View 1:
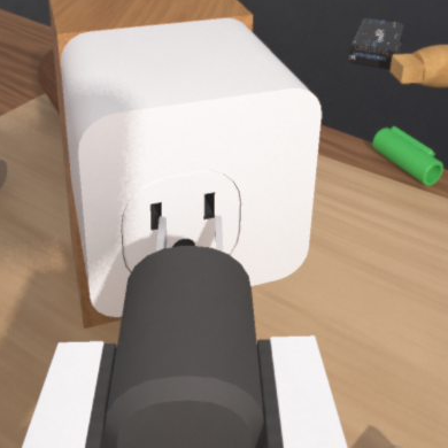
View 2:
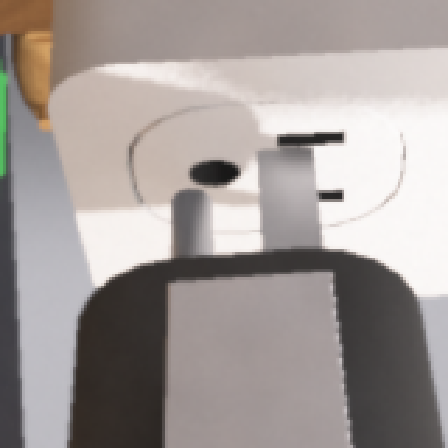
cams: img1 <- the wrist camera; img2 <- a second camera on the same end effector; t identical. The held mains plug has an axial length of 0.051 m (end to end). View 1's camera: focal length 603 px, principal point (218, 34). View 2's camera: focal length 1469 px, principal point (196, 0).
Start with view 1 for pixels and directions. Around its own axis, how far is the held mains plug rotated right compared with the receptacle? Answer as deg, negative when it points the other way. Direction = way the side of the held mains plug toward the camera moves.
-1
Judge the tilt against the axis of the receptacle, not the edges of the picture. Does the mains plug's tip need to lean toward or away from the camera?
It needs to lean toward the camera.
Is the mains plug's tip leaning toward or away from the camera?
It's leaning away from the camera.
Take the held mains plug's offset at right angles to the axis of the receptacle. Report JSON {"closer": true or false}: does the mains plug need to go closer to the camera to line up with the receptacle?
{"closer": true}
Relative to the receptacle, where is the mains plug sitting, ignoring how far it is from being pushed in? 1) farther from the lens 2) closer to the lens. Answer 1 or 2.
1
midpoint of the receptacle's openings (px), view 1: (183, 228)
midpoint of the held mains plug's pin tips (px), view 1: (191, 243)
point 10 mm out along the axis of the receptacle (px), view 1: (194, 258)
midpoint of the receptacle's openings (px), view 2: (266, 171)
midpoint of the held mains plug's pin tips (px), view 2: (243, 196)
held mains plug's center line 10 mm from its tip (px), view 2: (246, 261)
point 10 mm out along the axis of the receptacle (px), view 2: (270, 250)
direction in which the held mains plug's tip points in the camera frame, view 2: [-0.01, -0.59, 0.81]
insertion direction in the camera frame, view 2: [-0.02, -0.79, 0.61]
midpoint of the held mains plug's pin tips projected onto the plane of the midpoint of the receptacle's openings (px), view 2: (242, 178)
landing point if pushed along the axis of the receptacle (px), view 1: (188, 237)
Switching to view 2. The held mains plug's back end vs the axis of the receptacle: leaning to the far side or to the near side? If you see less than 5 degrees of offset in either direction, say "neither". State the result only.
near side
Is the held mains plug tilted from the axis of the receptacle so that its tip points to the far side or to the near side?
far side
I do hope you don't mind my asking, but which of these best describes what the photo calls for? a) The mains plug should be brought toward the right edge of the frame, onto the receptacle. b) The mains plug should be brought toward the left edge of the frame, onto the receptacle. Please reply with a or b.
a
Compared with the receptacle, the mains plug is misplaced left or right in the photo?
Left
